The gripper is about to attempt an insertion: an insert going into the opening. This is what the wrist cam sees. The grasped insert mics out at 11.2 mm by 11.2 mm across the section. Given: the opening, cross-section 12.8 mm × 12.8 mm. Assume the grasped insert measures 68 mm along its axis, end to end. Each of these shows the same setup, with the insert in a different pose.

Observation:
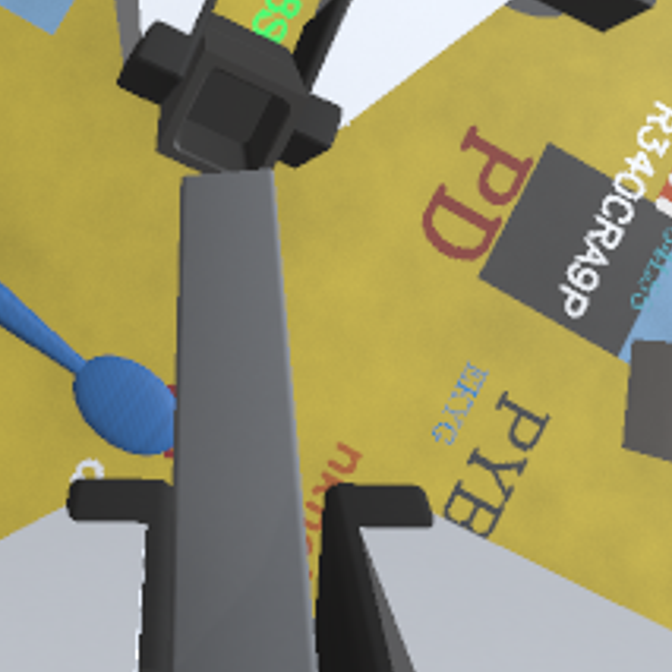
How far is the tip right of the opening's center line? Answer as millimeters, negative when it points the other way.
-1
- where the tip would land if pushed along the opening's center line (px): [224, 145]
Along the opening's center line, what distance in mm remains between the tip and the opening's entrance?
Unclear from nearly end-on: roughly 25 to 43 mm. A side view would settle it.

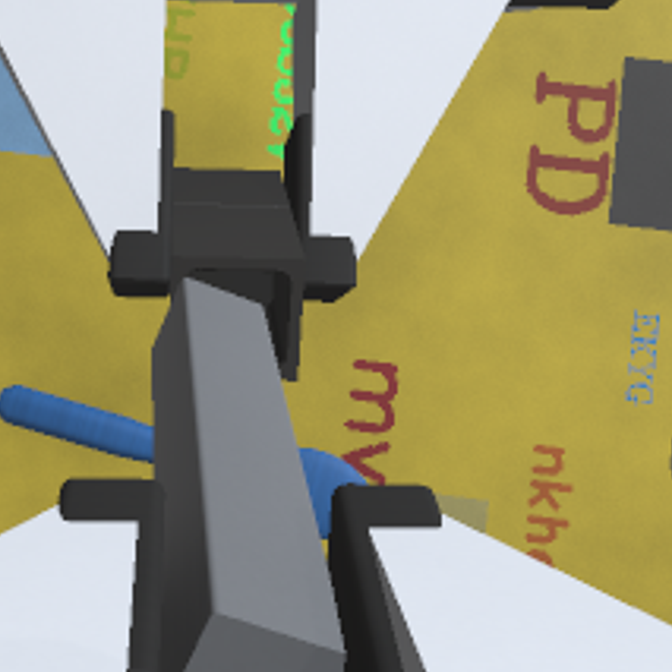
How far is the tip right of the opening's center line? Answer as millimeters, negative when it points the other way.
-4
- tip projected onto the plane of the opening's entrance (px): [207, 328]
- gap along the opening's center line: 0 mm

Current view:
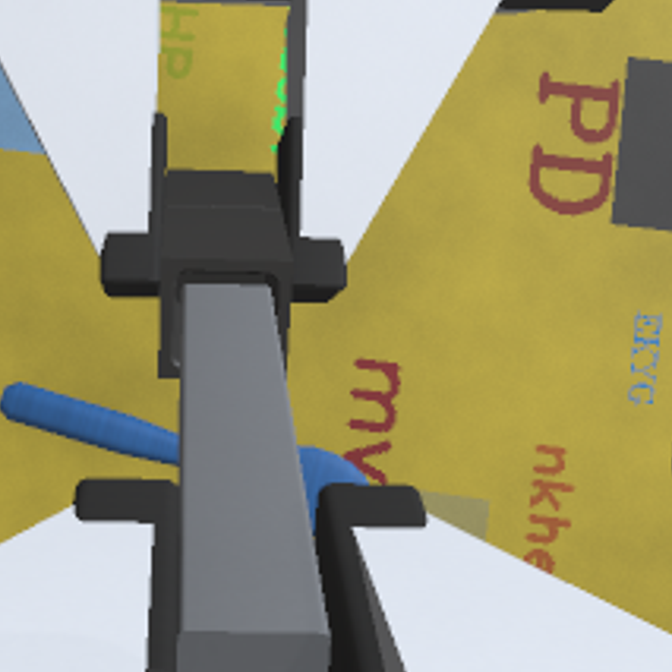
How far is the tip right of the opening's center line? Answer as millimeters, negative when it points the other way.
0
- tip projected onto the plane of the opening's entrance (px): [224, 320]
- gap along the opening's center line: 1 mm

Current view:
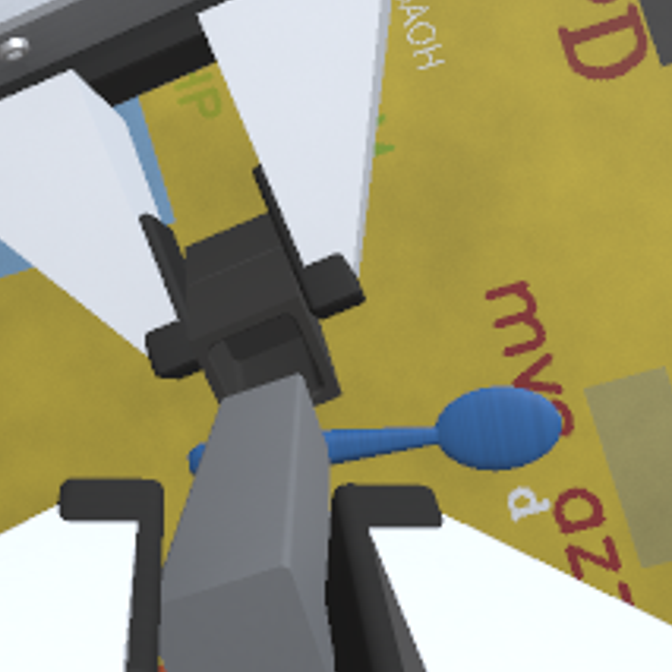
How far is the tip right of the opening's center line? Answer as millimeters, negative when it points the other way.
0
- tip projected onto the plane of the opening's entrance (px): [264, 370]
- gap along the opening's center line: 17 mm
